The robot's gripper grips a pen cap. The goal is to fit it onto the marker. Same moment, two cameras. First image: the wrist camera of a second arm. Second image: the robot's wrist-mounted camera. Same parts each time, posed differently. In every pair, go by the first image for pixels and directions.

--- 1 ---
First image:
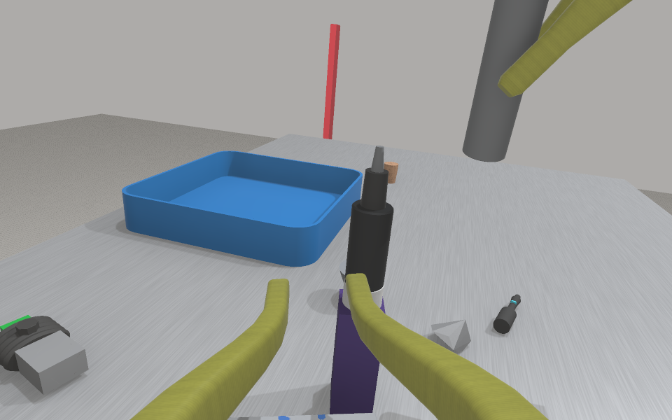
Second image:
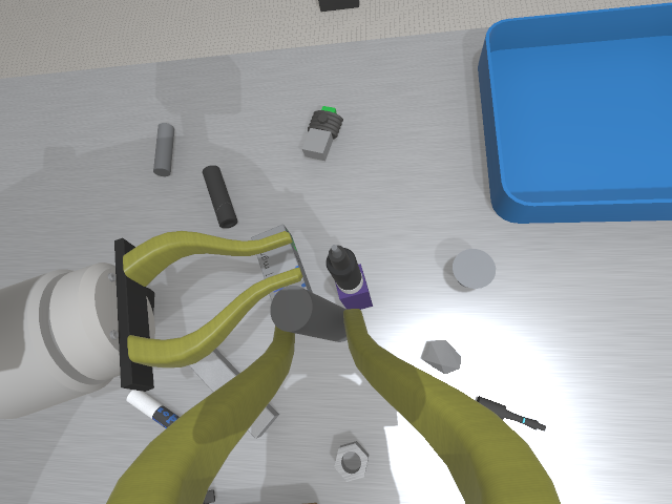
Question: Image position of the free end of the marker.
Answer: (379, 146)

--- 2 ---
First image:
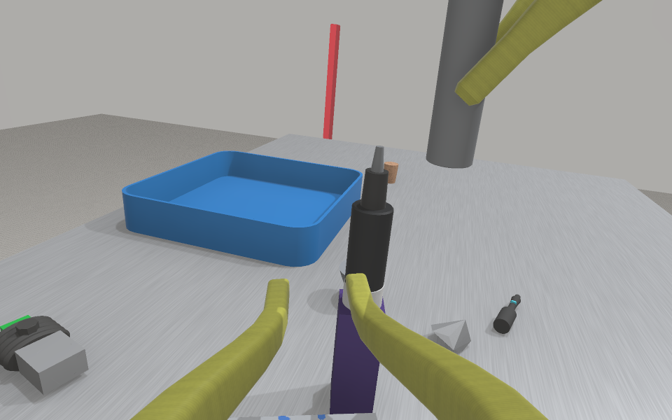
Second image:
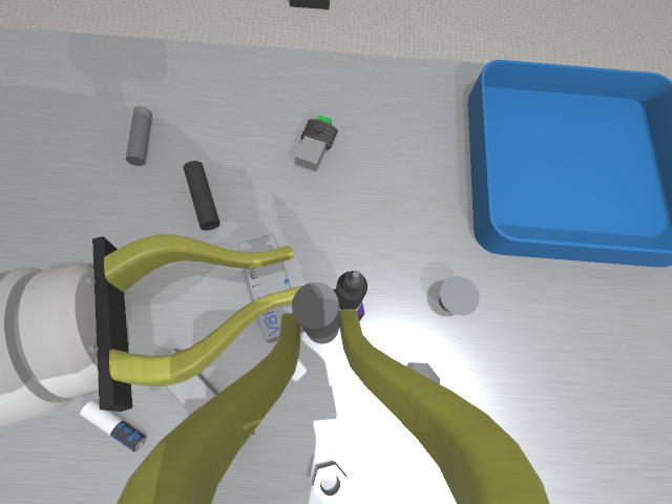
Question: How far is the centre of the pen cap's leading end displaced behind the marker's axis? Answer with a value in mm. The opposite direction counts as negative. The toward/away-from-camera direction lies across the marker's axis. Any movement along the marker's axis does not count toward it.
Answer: -15
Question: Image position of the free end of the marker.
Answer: (379, 146)

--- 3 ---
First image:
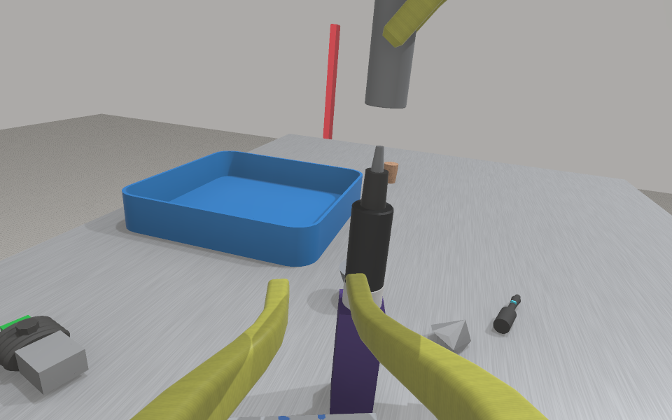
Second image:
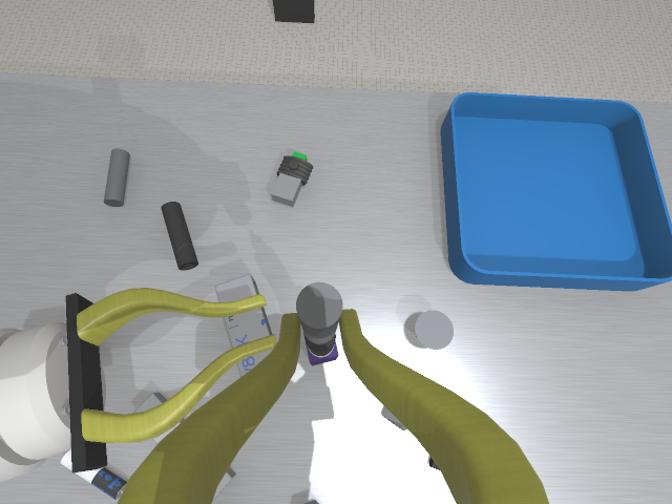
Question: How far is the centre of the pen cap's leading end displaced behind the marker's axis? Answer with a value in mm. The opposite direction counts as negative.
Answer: 0
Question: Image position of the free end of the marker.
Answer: (379, 146)
